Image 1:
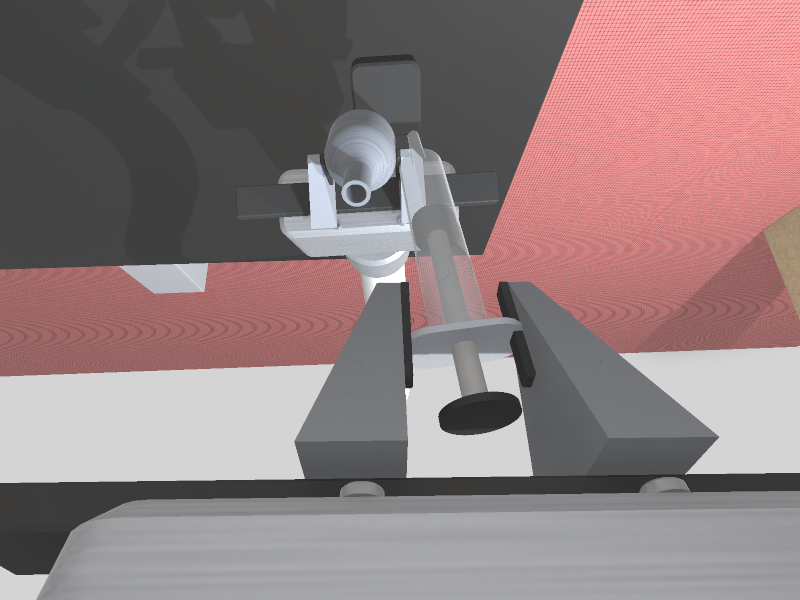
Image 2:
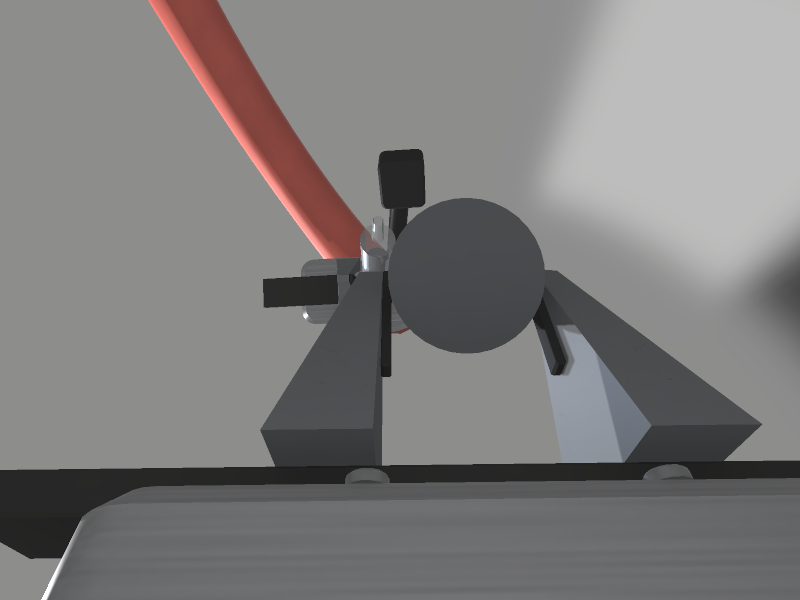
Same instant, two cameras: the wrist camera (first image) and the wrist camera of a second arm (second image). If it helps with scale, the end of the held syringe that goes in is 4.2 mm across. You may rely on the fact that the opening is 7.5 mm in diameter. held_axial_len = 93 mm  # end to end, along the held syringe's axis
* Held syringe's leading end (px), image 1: [413, 135]
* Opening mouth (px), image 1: [356, 193]
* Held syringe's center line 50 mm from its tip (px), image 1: [440, 249]
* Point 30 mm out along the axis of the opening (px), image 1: [350, 241]
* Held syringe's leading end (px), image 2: [378, 220]
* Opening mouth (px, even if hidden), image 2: [447, 292]
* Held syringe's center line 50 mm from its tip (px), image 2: [377, 268]
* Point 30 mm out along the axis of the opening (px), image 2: [441, 299]
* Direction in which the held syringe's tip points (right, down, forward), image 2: [0.06, -0.23, -0.97]
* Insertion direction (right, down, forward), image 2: [-0.03, -0.06, -1.00]
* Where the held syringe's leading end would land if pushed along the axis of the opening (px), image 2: [376, 214]
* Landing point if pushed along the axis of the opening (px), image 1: [412, 126]

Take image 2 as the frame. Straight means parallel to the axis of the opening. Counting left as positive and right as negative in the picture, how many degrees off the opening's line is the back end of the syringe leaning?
5°

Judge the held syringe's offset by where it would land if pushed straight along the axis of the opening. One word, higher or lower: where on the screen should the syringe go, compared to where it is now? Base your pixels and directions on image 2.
lower

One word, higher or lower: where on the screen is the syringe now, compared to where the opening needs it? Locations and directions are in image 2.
higher

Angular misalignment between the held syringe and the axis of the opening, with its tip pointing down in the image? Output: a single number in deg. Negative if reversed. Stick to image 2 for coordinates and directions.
-10

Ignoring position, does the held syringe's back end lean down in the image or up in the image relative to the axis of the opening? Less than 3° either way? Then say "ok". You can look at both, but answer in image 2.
Down
